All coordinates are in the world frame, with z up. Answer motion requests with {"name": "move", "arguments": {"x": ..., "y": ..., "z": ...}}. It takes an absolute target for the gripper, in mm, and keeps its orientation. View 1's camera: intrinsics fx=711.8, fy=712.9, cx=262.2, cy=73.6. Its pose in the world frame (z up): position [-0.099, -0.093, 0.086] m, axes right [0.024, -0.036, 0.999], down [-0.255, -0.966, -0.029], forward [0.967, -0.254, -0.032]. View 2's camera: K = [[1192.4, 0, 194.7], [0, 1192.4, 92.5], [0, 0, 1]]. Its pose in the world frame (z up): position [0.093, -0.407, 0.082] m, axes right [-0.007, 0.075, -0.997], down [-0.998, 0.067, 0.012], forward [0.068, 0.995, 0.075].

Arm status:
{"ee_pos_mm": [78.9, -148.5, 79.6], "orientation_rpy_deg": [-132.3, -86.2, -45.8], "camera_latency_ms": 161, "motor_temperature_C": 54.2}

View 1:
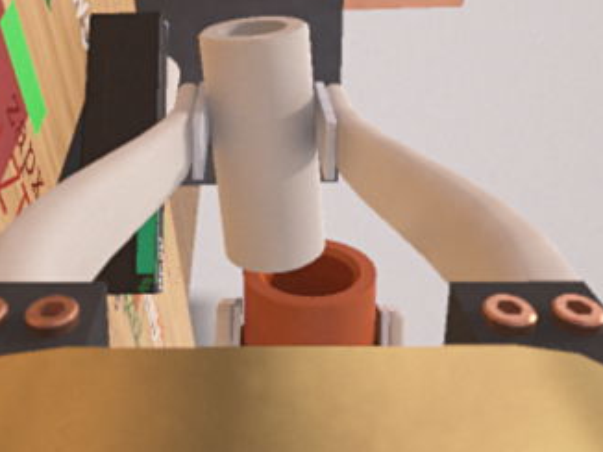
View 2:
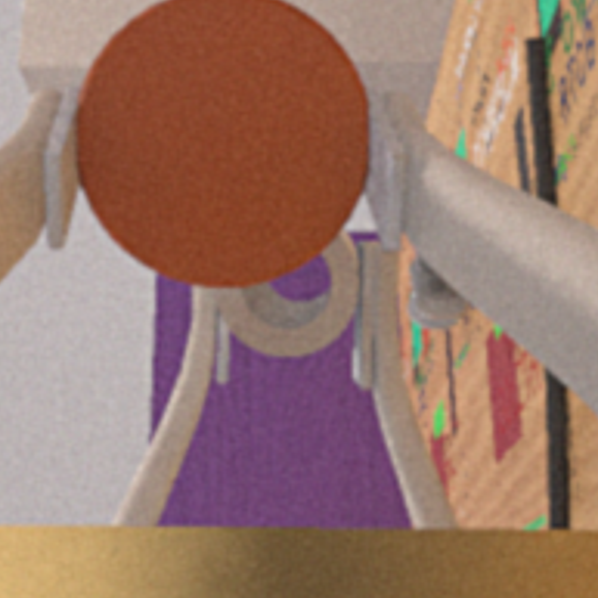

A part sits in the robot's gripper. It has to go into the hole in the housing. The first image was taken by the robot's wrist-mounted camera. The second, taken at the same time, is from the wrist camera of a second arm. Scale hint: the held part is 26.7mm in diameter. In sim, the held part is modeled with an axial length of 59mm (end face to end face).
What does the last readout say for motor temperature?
54.2 C

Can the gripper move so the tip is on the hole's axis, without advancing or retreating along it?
{"name": "move", "arguments": {"x": 105.0, "y": -149.2, "z": 90.2}}

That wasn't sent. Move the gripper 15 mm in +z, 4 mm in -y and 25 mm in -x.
{"name": "move", "arguments": {"x": 53.9, "y": -152.5, "z": 94.6}}
